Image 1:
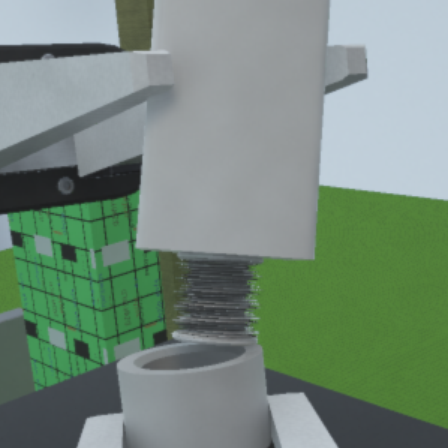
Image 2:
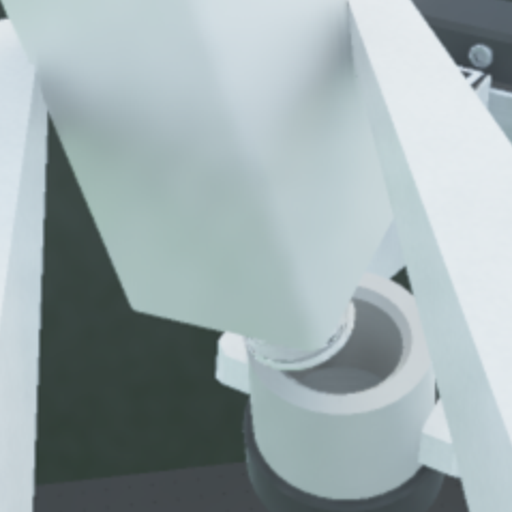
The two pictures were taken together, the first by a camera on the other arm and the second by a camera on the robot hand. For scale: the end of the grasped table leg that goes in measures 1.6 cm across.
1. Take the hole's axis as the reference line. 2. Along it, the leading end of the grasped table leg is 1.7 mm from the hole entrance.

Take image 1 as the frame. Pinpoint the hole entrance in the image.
[189, 356]
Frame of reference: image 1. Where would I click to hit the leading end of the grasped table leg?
[214, 341]
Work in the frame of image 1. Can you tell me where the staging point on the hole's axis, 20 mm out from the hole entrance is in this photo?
[176, 243]
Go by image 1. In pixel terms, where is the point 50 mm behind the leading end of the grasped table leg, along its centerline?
[234, 56]
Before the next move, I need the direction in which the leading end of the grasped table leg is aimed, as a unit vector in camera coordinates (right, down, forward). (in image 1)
[-0.07, 1.00, 0.07]
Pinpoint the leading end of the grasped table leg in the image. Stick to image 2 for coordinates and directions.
[300, 327]
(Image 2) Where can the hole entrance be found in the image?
[338, 336]
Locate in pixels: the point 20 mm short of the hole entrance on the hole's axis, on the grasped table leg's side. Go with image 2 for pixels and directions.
[333, 225]
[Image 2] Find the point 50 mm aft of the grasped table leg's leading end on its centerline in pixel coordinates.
[191, 35]
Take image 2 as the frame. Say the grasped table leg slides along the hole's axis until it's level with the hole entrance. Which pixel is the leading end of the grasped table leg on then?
[300, 335]
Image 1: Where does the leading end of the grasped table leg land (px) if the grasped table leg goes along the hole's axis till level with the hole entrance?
[215, 350]
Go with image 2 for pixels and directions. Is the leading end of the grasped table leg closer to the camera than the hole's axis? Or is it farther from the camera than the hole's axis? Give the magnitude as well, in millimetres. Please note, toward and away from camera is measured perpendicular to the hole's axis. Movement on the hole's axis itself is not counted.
0 mm
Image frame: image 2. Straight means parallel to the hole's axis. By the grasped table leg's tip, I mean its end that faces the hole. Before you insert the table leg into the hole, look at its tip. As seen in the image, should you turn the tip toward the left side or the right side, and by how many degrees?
The left side, 12 degrees
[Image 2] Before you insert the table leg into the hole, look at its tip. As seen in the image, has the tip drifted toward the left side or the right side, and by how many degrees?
The right side, 12 degrees
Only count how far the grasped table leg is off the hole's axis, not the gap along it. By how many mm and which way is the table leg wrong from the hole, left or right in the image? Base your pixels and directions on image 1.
5 mm right
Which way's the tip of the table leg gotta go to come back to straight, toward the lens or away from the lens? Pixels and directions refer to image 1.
Away
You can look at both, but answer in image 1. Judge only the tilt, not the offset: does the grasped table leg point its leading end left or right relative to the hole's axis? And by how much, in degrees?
left, 10 degrees
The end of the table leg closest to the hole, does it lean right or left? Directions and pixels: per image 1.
It leans left.
